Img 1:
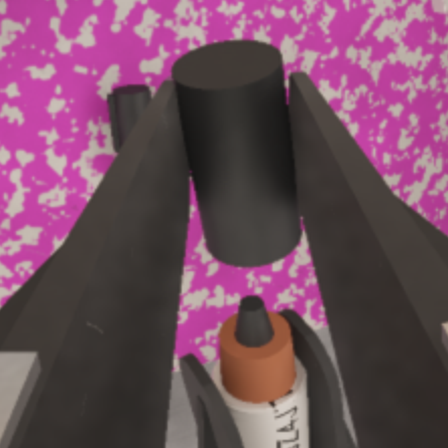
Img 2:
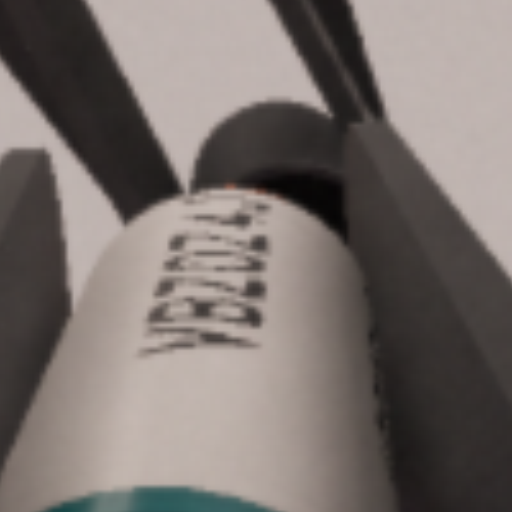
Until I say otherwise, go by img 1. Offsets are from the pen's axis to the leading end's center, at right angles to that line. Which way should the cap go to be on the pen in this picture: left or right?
left

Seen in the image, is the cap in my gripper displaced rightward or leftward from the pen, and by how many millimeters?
Rightward, 1.5 mm

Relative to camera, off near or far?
Far

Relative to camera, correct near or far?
Near

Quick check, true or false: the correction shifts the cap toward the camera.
True

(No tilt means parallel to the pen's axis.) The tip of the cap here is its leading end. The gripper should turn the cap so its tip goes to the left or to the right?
So the tip goes to the left.

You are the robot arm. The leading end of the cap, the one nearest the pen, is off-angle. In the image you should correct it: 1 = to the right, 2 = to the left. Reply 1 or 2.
2
